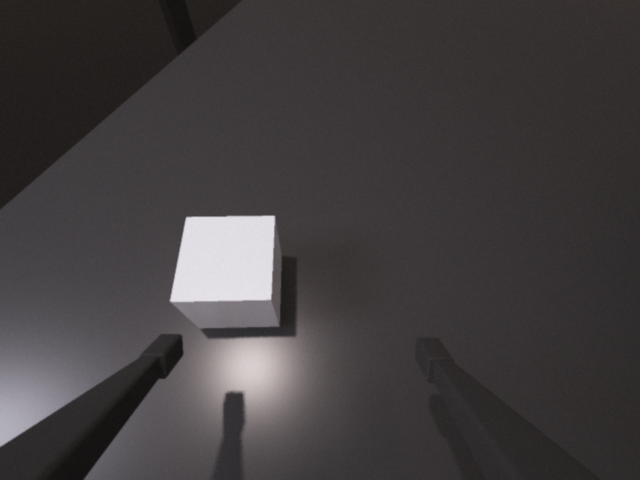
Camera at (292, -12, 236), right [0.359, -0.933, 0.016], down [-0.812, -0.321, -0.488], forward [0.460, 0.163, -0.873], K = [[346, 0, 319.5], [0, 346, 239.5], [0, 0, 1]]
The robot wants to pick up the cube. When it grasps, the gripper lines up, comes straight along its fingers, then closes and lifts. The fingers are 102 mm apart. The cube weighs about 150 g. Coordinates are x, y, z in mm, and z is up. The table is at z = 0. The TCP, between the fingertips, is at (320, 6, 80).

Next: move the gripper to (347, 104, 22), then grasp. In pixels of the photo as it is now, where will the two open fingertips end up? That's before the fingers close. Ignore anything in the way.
(106, 271) and (259, 274)

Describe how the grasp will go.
A finger hits the cube on the way in.
